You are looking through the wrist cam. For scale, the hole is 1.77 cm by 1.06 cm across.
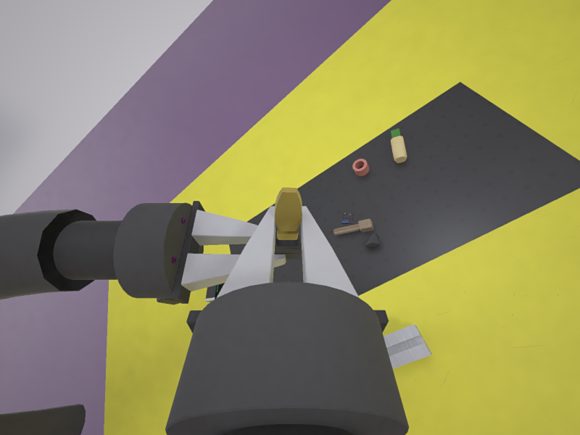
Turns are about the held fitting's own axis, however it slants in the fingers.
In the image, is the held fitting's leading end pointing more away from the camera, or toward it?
Away
